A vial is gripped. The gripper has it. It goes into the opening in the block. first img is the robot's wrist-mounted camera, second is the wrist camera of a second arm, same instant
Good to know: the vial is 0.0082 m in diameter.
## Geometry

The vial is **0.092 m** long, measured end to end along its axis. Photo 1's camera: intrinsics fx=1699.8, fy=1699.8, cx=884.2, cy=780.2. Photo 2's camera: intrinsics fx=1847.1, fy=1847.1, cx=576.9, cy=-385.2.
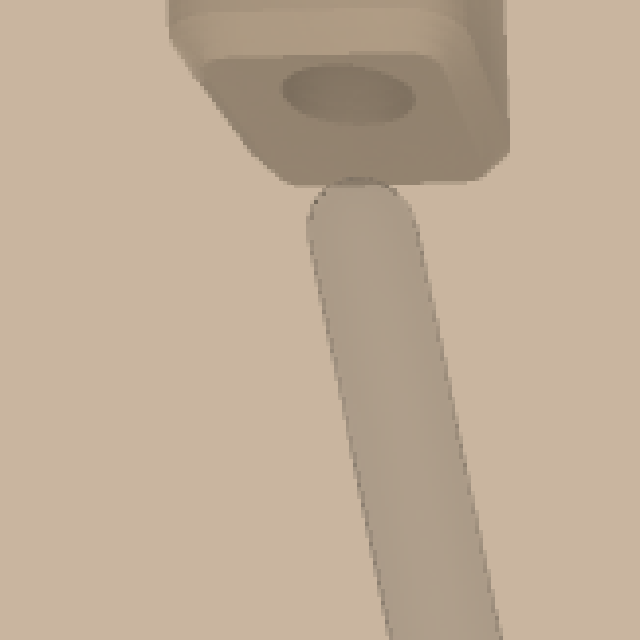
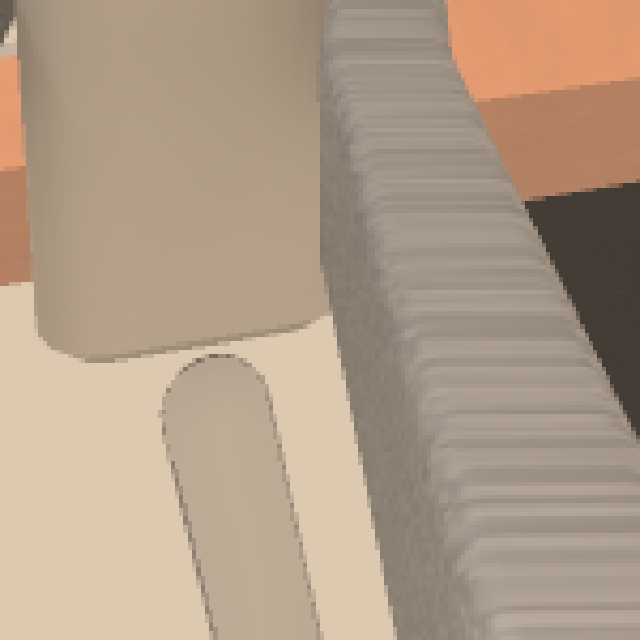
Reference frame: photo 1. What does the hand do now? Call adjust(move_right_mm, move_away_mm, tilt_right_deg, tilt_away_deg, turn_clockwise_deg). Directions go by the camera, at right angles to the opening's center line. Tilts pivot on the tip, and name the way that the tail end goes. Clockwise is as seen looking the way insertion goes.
adjust(0.0, 0.0, -8, 2, 0)
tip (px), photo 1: (353, 182)
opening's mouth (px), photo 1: (349, 95)
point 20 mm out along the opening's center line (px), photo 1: (359, 350)
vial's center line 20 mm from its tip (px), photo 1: (404, 434)
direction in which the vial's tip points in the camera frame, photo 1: [-0.21, -0.98, 0.05]
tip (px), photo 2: (206, 368)
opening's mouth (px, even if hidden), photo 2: (203, 289)
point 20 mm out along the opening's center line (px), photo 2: (211, 514)
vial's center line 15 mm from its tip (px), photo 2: (242, 527)
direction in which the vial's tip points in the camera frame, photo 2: [-0.12, -0.94, -0.31]
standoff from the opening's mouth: 6.9 mm
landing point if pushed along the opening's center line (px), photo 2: (203, 289)
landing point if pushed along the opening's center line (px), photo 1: (349, 95)
